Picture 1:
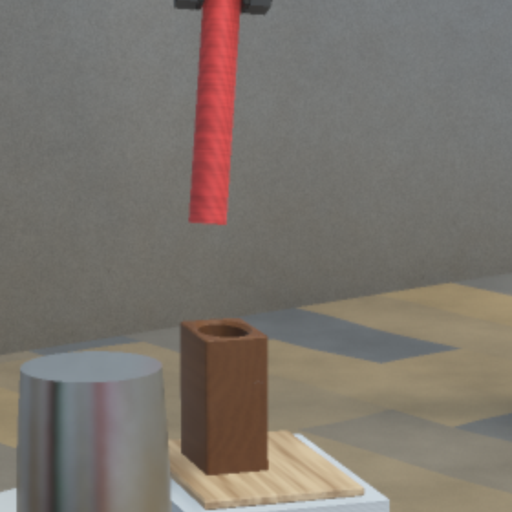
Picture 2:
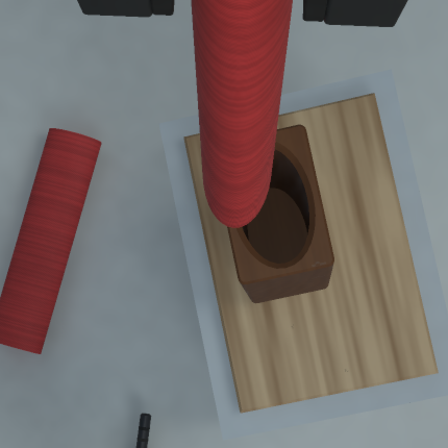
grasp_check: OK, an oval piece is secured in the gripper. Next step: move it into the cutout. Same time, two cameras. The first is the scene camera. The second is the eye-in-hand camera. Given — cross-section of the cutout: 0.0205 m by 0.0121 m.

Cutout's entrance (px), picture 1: (223, 328)
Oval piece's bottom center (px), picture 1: (207, 223)
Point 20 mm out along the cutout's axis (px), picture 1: (222, 251)
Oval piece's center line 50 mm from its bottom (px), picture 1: (220, 25)
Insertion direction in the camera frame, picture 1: [0.00, 0.98, 0.22]
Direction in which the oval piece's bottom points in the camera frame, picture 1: [-0.07, 1.00, 0.04]
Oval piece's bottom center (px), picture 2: (237, 167)
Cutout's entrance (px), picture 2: (272, 203)
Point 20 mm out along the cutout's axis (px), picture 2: (267, 175)
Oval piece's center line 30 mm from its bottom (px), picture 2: (240, 48)
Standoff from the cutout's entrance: 27 mm
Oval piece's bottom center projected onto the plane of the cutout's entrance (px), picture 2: (249, 207)
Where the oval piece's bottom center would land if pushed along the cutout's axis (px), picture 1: (208, 329)

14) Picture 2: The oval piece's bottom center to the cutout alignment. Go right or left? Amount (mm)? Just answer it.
Right, 4 mm

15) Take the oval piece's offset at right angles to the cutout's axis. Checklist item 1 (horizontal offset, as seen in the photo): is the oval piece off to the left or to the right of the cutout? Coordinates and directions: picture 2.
Left

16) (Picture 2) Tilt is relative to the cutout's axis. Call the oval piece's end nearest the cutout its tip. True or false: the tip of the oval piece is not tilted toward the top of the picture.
True

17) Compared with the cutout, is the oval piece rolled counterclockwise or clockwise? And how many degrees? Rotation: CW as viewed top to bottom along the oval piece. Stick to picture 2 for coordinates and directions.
Clockwise, 14°

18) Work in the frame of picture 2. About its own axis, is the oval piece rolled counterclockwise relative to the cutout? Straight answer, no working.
No

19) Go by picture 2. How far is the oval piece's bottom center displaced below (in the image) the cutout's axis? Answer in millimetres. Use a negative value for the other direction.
0

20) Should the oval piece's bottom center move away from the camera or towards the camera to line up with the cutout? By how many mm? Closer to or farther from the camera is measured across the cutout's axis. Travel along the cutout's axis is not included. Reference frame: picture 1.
Away, 1 mm

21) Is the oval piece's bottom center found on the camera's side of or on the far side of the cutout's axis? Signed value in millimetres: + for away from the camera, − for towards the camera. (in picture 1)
-1
